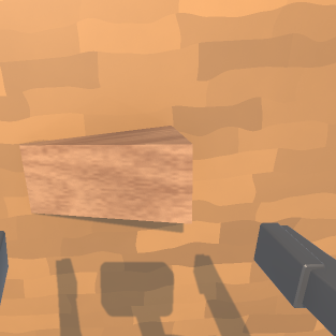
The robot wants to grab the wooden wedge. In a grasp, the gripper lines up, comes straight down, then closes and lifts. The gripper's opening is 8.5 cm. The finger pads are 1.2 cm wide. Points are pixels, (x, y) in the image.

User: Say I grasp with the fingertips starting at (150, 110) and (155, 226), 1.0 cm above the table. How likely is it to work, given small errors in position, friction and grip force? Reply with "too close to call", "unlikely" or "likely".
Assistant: likely
